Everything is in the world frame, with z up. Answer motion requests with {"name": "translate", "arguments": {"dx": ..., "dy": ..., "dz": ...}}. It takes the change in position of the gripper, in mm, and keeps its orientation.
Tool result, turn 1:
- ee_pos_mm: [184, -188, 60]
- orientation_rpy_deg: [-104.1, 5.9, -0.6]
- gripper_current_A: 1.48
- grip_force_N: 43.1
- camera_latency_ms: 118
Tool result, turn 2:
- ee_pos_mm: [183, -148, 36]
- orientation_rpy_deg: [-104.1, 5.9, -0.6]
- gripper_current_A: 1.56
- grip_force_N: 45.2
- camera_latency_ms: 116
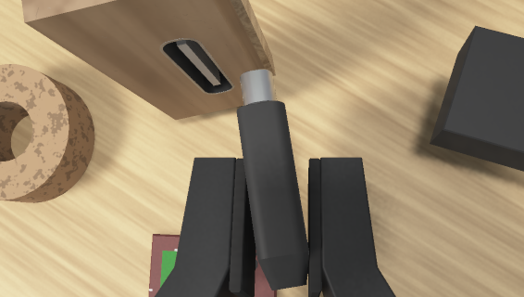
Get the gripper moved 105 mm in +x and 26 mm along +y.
{"name": "translate", "arguments": {"dx": 105, "dy": 26, "dz": 0}}
